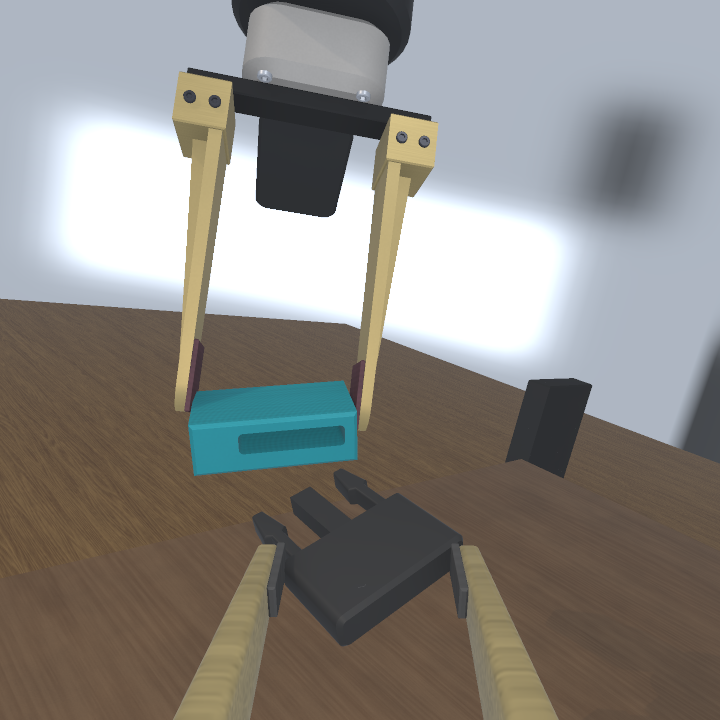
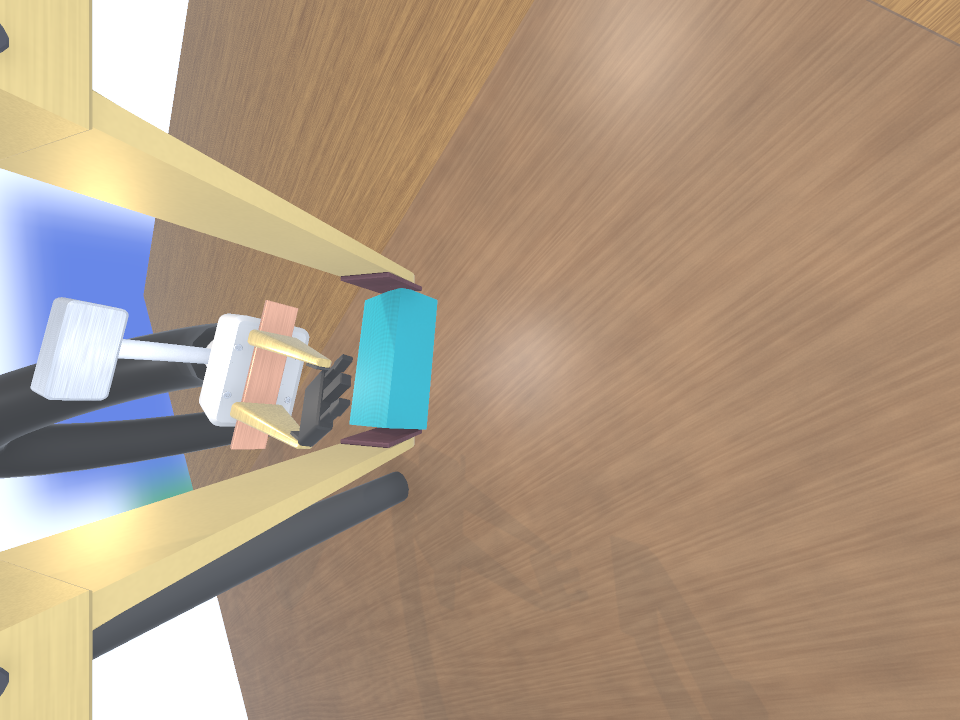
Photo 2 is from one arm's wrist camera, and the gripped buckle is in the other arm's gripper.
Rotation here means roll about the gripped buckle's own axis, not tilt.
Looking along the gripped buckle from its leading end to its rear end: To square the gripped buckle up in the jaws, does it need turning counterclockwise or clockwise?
counterclockwise
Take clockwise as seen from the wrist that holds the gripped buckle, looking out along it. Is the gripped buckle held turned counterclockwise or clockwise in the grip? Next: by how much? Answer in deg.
counterclockwise, 9 degrees
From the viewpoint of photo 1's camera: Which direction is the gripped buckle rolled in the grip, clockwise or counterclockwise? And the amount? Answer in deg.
counterclockwise, 9 degrees
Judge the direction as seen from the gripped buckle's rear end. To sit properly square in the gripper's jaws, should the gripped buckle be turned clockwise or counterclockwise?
clockwise
